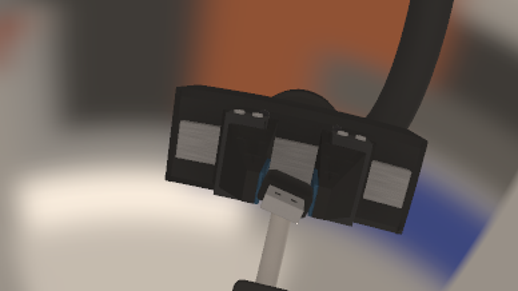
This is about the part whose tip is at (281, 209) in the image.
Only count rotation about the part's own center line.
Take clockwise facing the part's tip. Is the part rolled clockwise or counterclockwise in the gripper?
clockwise

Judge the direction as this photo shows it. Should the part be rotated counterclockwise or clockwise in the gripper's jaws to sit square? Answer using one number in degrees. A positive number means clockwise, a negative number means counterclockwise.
-11

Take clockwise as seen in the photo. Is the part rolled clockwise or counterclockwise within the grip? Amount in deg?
11 deg clockwise
